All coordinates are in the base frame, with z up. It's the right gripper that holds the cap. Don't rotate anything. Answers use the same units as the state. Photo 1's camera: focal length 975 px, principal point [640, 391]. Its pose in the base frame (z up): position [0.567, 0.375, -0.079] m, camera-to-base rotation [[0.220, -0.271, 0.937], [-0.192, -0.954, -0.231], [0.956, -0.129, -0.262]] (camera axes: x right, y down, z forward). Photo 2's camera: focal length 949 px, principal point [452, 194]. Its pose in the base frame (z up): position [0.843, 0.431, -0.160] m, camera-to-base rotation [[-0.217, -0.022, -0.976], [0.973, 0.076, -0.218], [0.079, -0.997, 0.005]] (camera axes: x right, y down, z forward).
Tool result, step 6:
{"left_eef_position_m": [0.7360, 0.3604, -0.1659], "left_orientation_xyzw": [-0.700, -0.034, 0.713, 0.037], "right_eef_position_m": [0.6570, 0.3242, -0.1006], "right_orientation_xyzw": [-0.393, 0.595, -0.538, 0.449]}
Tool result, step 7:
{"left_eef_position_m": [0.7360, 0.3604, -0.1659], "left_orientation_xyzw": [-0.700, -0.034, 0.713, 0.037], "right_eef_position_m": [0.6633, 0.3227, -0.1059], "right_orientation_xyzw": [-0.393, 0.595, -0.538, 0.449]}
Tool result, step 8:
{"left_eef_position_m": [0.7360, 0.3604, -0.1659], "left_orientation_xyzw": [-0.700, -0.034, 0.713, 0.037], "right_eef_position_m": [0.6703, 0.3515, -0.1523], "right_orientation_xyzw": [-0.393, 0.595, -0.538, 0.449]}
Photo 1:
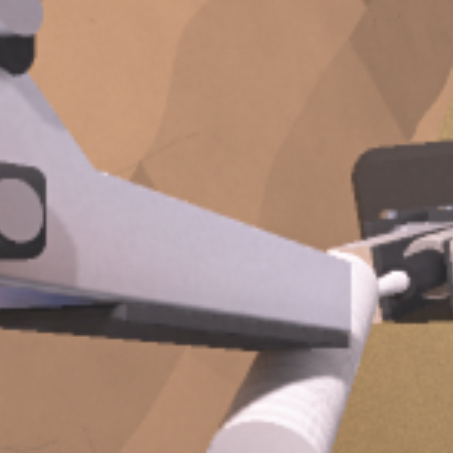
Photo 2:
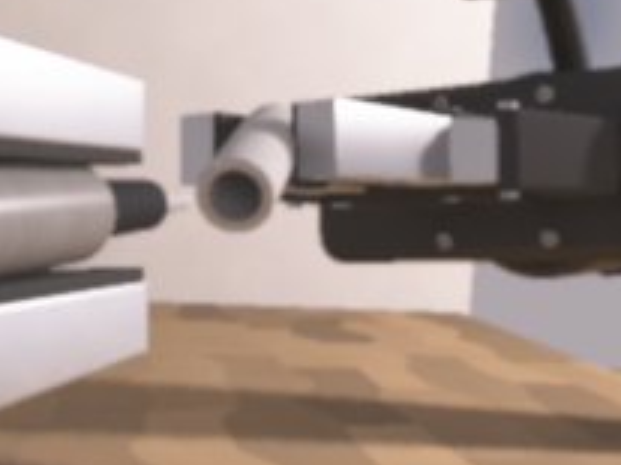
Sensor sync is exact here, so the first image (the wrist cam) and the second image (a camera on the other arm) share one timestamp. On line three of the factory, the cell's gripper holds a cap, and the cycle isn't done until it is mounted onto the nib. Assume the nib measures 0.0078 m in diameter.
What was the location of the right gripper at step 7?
[0.6633, 0.3227, -0.1059]
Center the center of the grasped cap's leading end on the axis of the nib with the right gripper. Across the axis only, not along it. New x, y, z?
[0.6703, 0.3492, -0.1527]
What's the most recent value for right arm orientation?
[-0.393, 0.595, -0.538, 0.449]
